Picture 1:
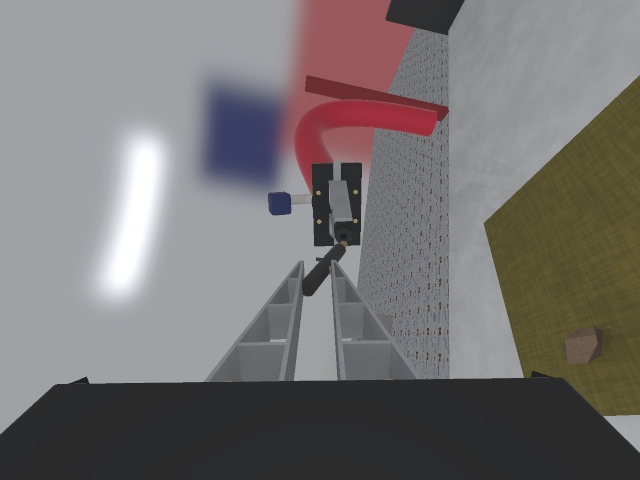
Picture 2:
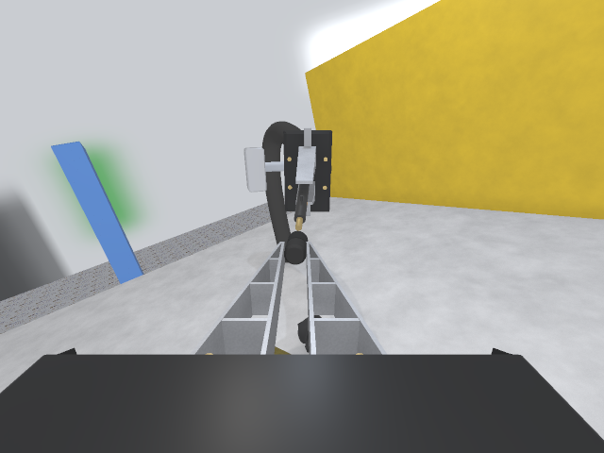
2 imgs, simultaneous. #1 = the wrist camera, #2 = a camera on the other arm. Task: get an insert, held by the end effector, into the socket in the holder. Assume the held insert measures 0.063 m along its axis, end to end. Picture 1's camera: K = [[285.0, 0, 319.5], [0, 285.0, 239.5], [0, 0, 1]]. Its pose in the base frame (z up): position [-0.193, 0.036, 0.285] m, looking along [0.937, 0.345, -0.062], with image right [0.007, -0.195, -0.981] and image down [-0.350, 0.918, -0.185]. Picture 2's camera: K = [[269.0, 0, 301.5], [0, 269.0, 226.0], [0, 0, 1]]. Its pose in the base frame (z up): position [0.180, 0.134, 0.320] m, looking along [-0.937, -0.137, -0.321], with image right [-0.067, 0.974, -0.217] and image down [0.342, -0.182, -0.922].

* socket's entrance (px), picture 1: (343, 236)
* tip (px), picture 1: (344, 244)
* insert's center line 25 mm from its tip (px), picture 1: (331, 258)
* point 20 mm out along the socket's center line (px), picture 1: (345, 245)
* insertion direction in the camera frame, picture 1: [0.01, -0.35, 0.94]
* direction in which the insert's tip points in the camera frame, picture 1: [0.38, -0.35, 0.86]
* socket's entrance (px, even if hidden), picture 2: (298, 239)
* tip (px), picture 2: (298, 228)
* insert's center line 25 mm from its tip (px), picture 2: (301, 207)
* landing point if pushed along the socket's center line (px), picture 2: (296, 238)
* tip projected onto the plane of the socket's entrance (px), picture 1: (342, 234)
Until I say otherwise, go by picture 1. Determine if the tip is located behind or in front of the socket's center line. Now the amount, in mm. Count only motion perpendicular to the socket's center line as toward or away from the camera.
1.4 mm in front
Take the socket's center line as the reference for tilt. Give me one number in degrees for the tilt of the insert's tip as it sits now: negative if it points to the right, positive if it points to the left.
-22°
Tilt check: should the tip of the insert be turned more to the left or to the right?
left
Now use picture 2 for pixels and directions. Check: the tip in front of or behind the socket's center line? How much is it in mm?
0.9 mm in front
